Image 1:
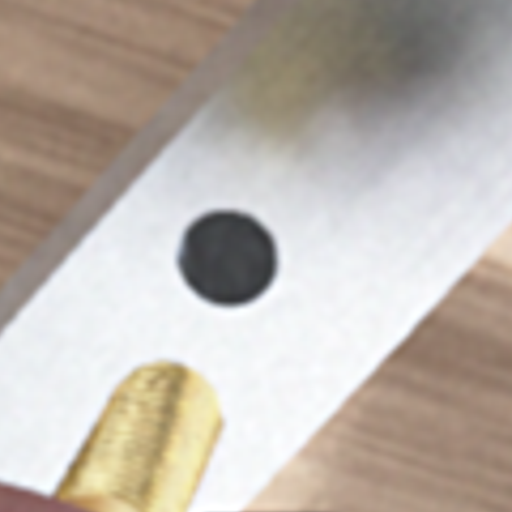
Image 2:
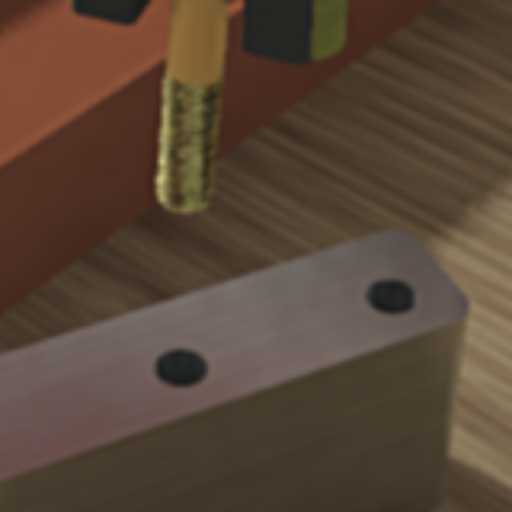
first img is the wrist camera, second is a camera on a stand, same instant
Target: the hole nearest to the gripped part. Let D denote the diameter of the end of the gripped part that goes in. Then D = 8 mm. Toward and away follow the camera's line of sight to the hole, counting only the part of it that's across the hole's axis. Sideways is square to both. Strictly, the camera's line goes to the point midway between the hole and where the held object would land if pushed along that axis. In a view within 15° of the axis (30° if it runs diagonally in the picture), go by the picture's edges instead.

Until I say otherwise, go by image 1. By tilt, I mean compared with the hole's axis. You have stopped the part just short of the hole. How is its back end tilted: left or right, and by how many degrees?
Left, 3°
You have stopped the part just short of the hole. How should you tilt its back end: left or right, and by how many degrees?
Right, 3°
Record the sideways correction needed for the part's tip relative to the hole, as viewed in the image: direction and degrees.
Left, 3°
